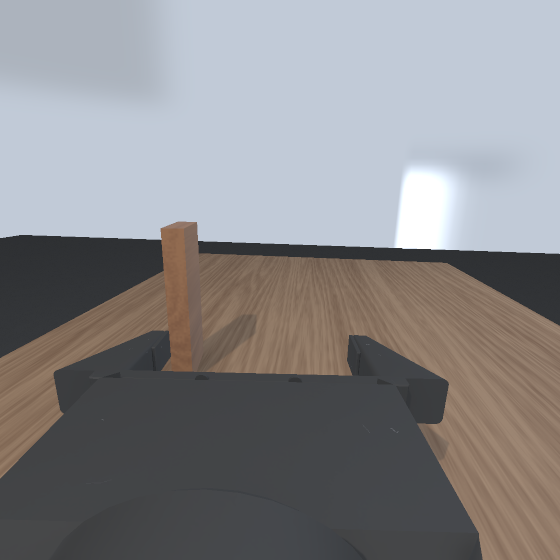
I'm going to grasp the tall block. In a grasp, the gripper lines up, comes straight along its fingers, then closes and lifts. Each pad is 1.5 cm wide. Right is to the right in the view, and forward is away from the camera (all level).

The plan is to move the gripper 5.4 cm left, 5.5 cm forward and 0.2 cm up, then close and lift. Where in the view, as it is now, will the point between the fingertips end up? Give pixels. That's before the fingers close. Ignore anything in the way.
(184, 303)

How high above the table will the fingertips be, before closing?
5.6 cm

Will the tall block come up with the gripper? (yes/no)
yes

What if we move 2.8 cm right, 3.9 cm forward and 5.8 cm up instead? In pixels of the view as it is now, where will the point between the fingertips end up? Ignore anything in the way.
(311, 225)

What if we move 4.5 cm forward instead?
(263, 313)
